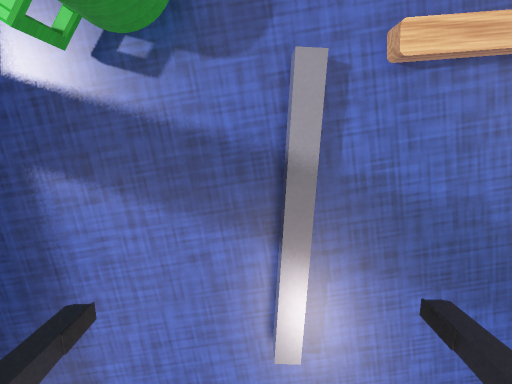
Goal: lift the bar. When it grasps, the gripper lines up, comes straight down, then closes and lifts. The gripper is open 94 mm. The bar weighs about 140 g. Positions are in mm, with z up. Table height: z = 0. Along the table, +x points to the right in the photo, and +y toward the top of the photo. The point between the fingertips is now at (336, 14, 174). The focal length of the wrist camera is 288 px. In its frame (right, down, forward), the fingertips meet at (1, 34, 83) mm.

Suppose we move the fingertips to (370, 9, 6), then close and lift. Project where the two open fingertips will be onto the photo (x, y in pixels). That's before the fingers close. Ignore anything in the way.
(241, 199) and (350, 198)

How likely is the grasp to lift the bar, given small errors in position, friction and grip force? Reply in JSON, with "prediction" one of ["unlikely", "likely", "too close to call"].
{"prediction": "likely"}

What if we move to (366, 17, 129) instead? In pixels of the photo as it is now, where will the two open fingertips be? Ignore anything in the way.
(218, 243) and (431, 241)

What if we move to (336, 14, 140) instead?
(141, 260) and (372, 257)

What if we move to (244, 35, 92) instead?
(5, 189) and (175, 187)

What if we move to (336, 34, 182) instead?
(71, 255) and (445, 251)

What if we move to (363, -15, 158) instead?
(201, 354) and (459, 351)

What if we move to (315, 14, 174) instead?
(23, 310) and (348, 306)
